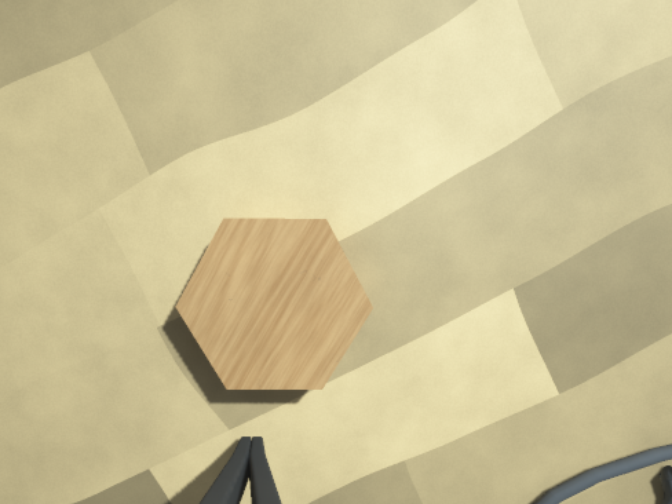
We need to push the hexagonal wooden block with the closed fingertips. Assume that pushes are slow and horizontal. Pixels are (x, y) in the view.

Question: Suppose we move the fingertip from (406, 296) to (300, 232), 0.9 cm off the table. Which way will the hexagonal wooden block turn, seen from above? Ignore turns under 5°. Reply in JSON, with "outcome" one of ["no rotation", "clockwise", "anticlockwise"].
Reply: {"outcome": "anticlockwise"}

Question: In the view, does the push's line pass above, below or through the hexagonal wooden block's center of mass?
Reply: Above it

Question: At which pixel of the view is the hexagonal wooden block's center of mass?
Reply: (275, 305)

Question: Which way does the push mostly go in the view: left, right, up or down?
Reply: left
